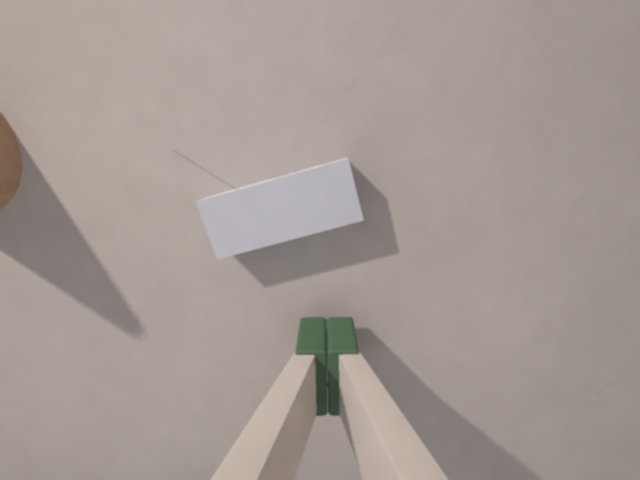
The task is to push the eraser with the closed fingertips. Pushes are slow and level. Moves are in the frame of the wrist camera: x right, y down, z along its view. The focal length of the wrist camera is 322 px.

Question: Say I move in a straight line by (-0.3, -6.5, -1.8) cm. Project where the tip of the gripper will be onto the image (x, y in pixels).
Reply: (320, 180)

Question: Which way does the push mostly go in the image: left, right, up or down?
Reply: up

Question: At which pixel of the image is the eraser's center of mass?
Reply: (282, 208)

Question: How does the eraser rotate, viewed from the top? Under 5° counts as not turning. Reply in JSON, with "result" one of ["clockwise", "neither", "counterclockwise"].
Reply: {"result": "counterclockwise"}

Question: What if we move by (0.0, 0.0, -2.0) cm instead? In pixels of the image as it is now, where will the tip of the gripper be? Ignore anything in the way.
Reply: (328, 364)

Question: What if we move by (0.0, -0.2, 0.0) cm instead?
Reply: (326, 339)

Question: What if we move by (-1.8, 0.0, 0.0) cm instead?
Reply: (283, 345)

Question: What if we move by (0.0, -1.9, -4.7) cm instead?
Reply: (330, 331)
